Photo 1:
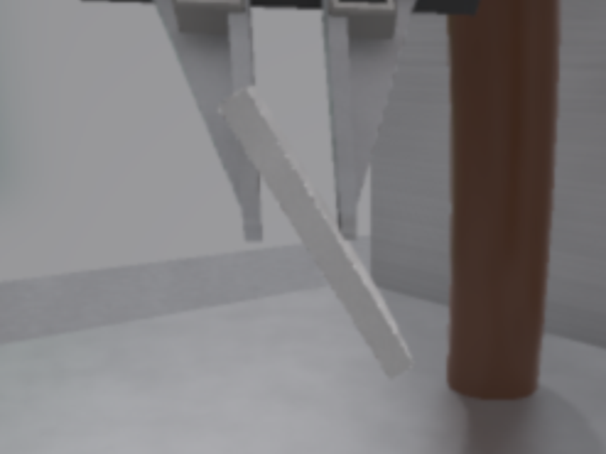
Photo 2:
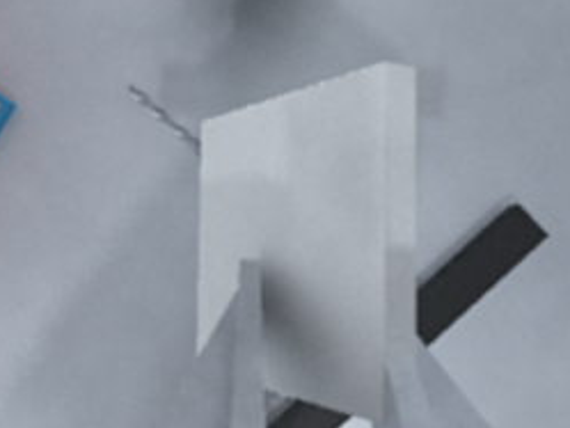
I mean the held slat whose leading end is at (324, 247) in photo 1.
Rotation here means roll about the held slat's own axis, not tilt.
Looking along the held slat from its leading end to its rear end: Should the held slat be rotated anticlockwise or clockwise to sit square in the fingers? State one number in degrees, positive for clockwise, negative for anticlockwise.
30
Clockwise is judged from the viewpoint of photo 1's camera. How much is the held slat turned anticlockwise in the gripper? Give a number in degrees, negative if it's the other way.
30
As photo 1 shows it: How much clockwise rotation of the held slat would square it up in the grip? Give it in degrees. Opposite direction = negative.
30
